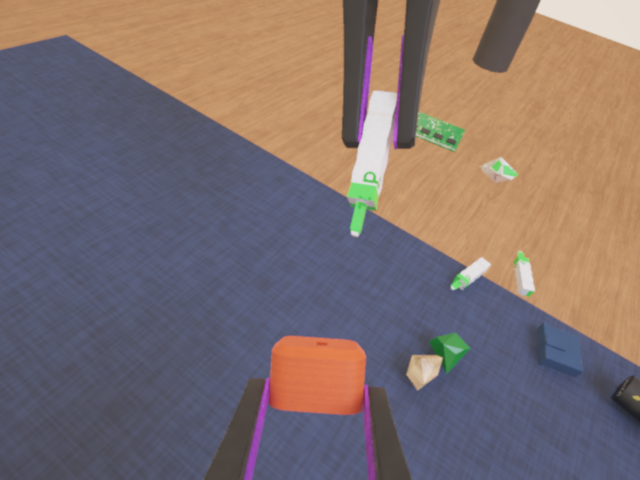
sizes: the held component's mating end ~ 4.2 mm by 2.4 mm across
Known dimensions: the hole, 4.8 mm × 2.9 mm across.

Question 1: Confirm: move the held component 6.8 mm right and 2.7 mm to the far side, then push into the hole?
Not yet. That move goes the wrong way. Tilt the held component's back end 9° left and 11° to the near side, pivoting on its leading end. Twist it 13° counterclockwise, as seen from its back end. Shift the held component 6.8 mm left and 2.7 mm to the far side. Then push it straight in.
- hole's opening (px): (322, 343)
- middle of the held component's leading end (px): (354, 236)
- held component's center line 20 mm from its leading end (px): (370, 167)
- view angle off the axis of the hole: 78°
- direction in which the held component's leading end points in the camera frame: [-0.24, 0.95, -0.19]
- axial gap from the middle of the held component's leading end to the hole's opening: 30.1 mm
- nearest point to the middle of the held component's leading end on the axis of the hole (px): (329, 234)
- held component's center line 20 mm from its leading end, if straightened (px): (359, 162)
